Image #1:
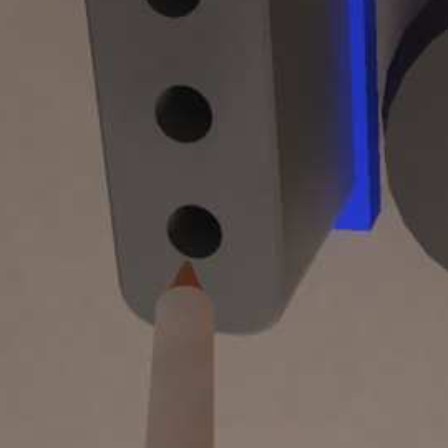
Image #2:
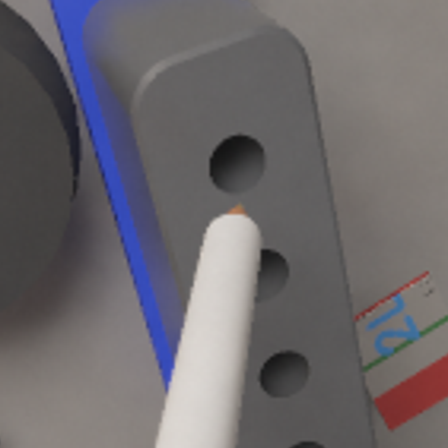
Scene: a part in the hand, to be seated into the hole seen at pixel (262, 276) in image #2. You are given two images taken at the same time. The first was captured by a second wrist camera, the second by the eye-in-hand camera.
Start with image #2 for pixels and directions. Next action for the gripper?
Tilt the part's rear end 18° right, pivoting on its leading end. Move the part 8.4 mm right and 16.3 mm down in the image. Then push it straight in.
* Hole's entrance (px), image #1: (183, 114)
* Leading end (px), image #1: (186, 262)
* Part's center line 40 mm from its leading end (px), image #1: (180, 420)
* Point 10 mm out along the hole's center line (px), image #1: (160, 136)
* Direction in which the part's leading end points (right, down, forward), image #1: [-0.08, -0.48, 0.87]
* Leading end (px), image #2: (239, 206)
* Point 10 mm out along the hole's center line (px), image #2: (279, 299)
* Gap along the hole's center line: 13.3 mm
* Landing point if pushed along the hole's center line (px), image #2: (218, 178)
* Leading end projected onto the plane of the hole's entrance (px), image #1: (214, 226)
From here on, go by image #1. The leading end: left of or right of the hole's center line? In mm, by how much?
Right, 4.2 mm
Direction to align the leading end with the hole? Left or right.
Left
